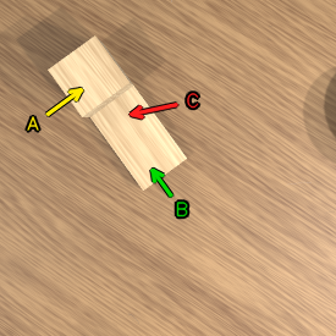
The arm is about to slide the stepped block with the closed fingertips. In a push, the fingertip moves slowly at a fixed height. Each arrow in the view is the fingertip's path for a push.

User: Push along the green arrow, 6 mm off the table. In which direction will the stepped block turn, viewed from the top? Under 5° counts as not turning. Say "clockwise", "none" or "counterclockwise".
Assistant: none
